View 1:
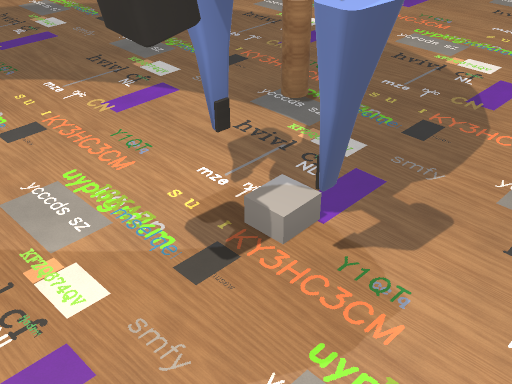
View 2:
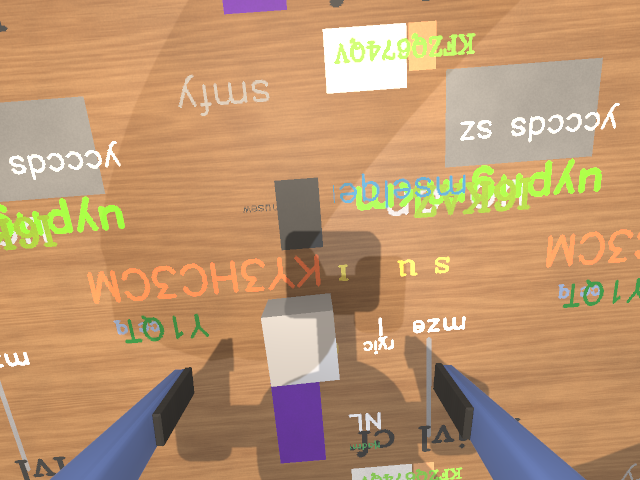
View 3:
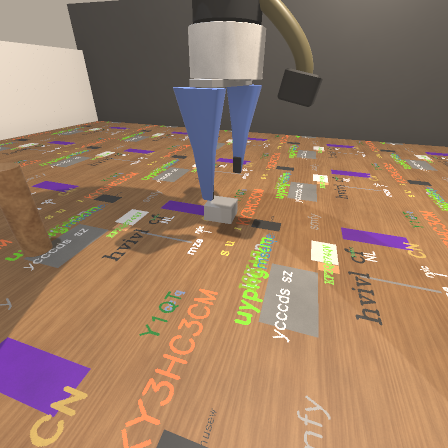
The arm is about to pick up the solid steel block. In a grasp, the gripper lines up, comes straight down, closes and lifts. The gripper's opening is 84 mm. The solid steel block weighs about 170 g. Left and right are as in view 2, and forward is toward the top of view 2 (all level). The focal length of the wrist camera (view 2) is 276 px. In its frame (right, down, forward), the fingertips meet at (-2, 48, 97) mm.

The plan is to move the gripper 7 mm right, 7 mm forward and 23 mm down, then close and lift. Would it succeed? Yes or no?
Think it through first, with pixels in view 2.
Open fingertips: (231, 326) and (427, 323)
Their height above the table: 23 mm
Way in: clear.
Between the pads: nothing. They close 3 mm short of it.
Answer: No

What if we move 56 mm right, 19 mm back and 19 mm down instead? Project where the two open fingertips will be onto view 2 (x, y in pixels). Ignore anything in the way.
(347, 387) and (538, 383)

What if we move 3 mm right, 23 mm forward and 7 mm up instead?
(185, 328) and (458, 324)

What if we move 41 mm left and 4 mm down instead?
(84, 373) and (318, 369)

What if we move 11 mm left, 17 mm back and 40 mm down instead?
(209, 354) and (376, 352)

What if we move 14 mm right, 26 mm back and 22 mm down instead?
(252, 395) and (440, 392)

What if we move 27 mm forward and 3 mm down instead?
(190, 304) and (436, 301)

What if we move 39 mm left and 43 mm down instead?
(151, 321) and (320, 319)
